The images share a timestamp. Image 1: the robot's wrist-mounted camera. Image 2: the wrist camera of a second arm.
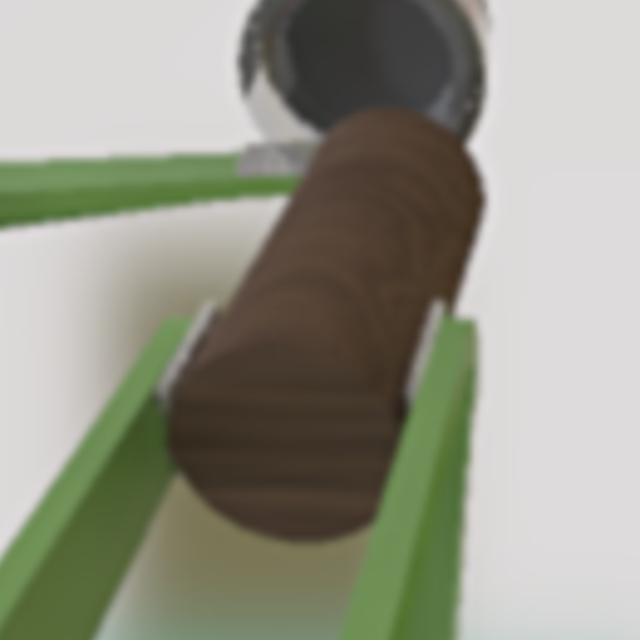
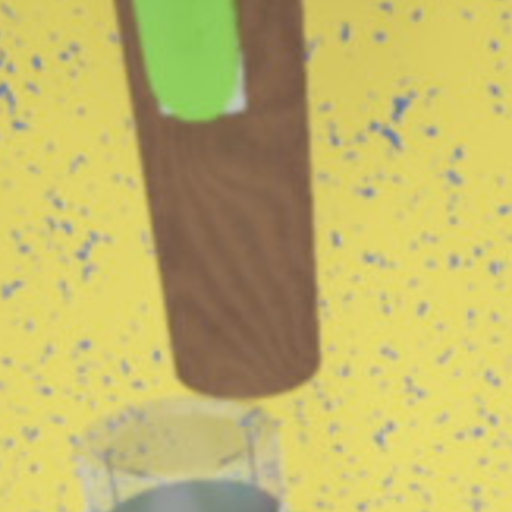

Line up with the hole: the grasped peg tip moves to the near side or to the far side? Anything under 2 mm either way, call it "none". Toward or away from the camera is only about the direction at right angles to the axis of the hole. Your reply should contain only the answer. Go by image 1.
near side
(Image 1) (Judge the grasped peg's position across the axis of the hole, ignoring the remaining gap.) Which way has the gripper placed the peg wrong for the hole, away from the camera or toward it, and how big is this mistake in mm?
Away from the camera, 11.0 mm.
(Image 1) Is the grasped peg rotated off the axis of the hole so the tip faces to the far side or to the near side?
near side
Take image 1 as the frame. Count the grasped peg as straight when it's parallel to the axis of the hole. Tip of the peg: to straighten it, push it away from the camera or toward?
Away
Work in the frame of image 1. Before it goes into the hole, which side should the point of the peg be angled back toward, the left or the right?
It should be angled back toward the left.
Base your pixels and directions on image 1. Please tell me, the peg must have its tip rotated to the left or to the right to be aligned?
To the left.
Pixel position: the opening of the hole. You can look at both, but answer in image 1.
(362, 78)
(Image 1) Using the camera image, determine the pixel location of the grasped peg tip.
(397, 193)
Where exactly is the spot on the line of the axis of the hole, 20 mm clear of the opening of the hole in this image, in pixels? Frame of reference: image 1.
(349, 129)
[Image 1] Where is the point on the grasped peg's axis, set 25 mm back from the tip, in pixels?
(361, 277)
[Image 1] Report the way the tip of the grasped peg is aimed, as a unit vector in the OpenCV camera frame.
[0.08, -0.58, 0.81]
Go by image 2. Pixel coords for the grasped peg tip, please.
(248, 363)
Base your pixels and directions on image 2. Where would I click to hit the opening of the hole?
(176, 432)
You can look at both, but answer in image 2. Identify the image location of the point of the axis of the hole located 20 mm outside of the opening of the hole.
(156, 314)
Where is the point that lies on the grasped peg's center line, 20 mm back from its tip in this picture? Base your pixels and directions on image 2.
(235, 241)
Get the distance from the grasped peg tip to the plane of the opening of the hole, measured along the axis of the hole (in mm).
10.1
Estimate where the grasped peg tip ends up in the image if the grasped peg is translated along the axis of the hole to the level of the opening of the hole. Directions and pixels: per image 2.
(254, 420)
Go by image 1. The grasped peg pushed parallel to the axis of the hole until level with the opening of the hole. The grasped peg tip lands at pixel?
(402, 166)
